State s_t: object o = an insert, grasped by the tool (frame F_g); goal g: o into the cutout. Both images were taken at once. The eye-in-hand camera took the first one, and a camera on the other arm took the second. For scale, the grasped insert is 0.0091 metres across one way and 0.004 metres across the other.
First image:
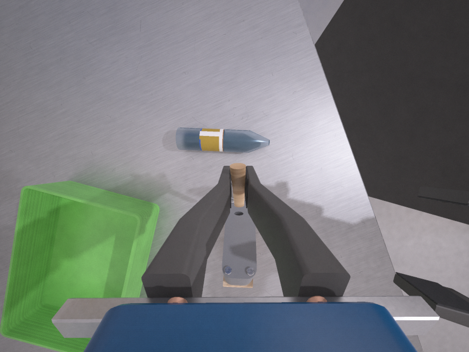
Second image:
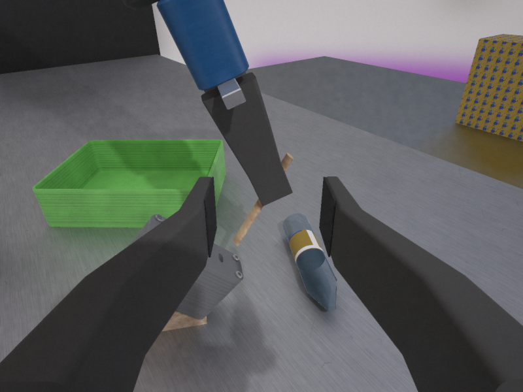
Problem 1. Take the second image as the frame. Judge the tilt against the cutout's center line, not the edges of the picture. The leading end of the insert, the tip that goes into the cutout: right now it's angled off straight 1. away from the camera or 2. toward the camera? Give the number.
1

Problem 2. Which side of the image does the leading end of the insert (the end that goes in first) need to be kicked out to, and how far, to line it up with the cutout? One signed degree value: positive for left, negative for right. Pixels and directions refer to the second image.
10°

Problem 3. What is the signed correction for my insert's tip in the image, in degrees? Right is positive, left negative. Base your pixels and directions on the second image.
-10°

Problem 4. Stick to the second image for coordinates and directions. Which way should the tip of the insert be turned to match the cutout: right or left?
Left
